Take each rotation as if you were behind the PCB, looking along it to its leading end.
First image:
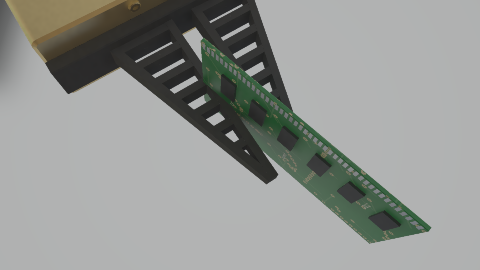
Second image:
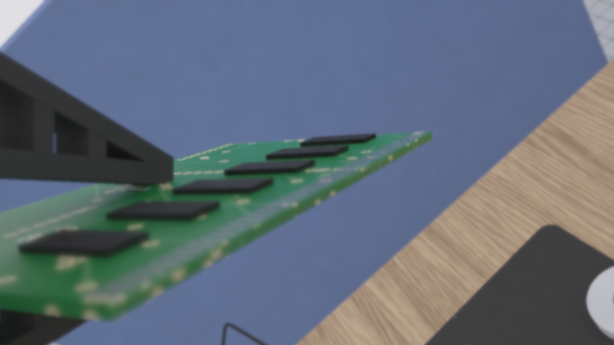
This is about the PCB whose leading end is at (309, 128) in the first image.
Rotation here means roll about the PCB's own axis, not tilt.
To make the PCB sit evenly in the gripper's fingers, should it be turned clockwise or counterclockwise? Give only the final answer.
counterclockwise

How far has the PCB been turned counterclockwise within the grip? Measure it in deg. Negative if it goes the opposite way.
-15
